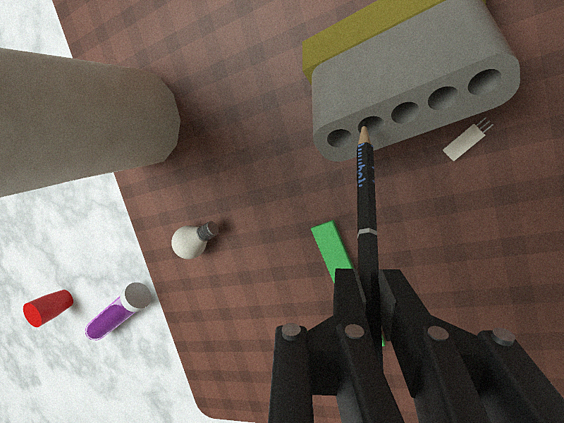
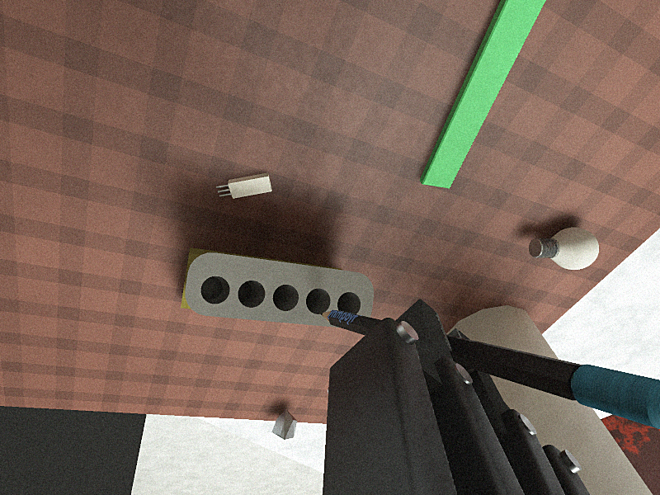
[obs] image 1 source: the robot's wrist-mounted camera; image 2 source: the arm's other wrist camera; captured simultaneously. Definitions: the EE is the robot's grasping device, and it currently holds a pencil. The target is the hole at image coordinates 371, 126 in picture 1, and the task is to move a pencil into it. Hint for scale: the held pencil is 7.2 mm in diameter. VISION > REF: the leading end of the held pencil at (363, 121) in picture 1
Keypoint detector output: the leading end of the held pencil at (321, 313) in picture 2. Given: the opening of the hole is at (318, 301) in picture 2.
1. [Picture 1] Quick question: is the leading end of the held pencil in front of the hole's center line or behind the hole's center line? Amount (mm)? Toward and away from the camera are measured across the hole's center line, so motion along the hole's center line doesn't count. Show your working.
Picture 1: leading end at (363, 121), hole at (371, 126)
Picture 2: leading end at (321, 313), hole at (318, 301)
Let g be the gap along the axis, d the offset away from picture 1's camera, and s the offset to the right in picture 1
s ≈ -2.7 mm
In picture 1 it looks -2.6 mm out along the axis: 0.69 g + 0.73 d + 0.01 s = -2.6
In picture 2 it looks 5.4 mm across the axis (down is positive): -0.99 d - 0.16 s = 5.4
Solving: g = 1.6 mm, d = -5.0 mm
Answer: in front, 5.0 mm

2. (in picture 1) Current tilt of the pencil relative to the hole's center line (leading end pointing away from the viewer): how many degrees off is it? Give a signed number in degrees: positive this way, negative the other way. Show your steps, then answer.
Leading end at (363, 121)
50 mm back along its center line: (366, 216)
If it were straight, that would be at (377, 214)
The difference has a component of 0.6 px away from the viewer
At about 1.45 px/mm, that's 0.6 / 1.45 = 0.4 mm
Its tail end leans asin(0.4 / 50) = 0° that way
Answer: 0

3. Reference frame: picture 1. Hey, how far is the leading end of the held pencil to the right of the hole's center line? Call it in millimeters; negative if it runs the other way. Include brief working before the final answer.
Leading end at (363, 121), hole at (371, 126)
Gap along the axis ≈ 1.6 mm
Pushed straight in, it lands at (363, 119)
Its miss has a component of 6.2 px to the left
Scale that way ≈ 2.29 px/mm
Offset = 6.2 / 2.29 = 2.7 mm
Answer: -2.7

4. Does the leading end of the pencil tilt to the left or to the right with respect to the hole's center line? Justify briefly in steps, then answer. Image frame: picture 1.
Leading end at (363, 121)
50 mm back along its center line: (366, 216)
If it were straight, that would be at (377, 214)
The difference has a component of 11.1 px to the left
At about 2.79 px/mm, that's 11.1 / 2.79 = 4.0 mm
Its tail end leans asin(4.0 / 50) = 5° that way, so its leading end points to the right
Answer: right
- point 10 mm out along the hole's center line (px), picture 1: (373, 141)
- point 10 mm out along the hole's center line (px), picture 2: (325, 302)
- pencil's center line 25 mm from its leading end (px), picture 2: (344, 320)
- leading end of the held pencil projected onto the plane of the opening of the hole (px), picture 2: (320, 313)
